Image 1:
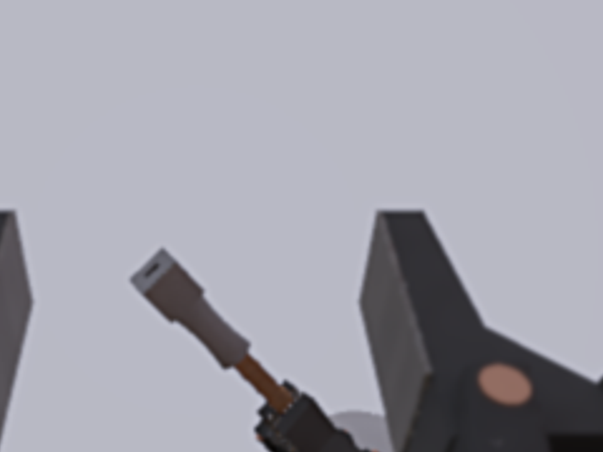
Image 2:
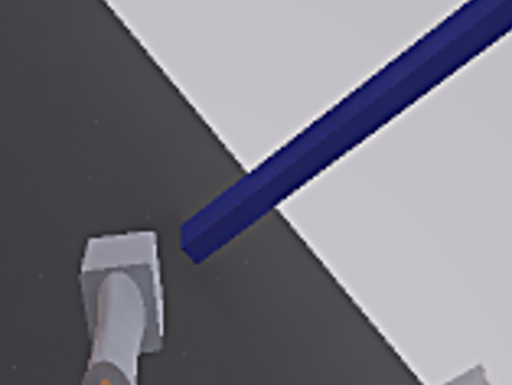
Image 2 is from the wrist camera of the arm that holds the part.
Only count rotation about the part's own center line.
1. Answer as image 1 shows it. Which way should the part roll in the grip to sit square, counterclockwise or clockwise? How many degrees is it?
9° counterclockwise
